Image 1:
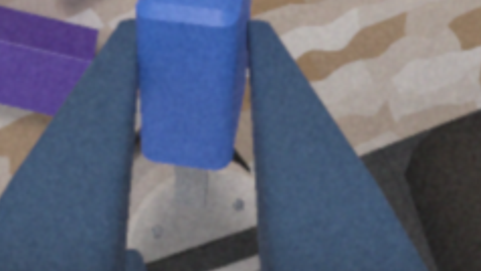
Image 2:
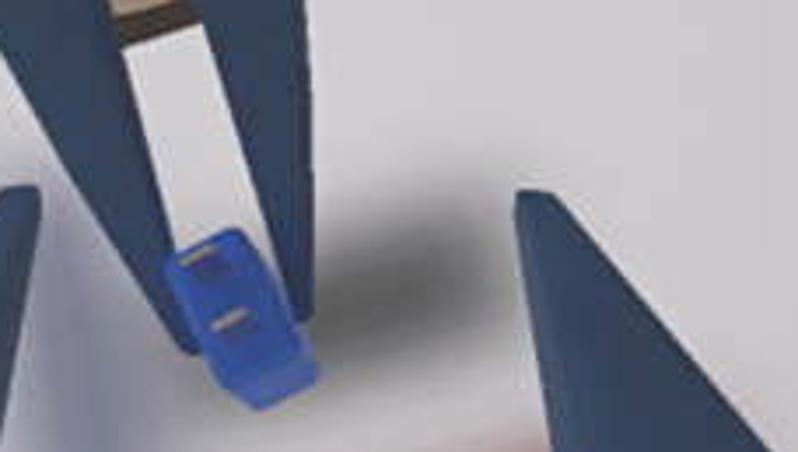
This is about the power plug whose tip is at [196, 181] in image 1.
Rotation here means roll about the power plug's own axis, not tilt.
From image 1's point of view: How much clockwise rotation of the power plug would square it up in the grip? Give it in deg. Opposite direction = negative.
-10
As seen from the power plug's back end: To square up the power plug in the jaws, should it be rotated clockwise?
no
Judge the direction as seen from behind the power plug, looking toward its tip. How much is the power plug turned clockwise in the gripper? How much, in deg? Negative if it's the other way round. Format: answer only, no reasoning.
10
